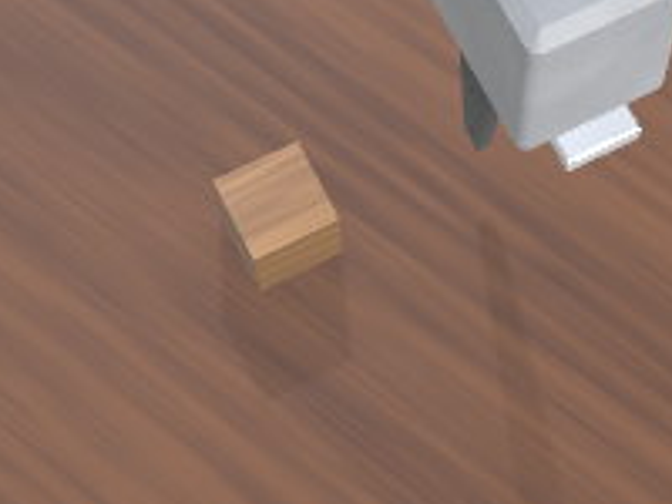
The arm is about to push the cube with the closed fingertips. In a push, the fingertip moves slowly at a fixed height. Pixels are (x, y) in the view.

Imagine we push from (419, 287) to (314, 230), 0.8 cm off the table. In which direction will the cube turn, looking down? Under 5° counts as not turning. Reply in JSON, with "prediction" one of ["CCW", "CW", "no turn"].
{"prediction": "CCW"}
